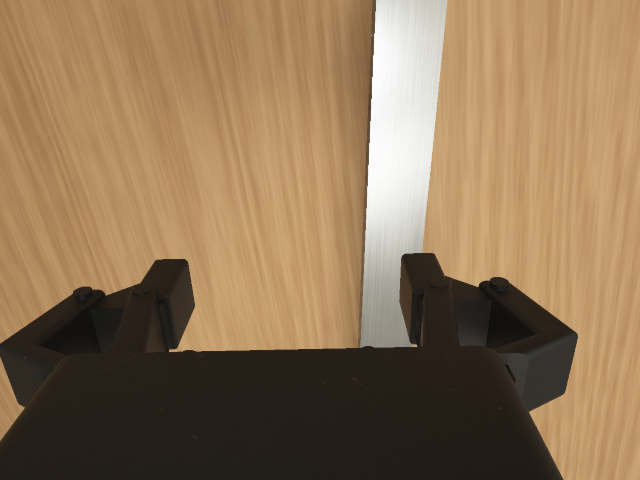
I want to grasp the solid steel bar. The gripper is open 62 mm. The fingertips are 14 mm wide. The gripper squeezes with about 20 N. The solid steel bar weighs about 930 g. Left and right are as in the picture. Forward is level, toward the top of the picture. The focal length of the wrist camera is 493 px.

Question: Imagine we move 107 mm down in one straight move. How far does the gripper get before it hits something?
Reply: All the way
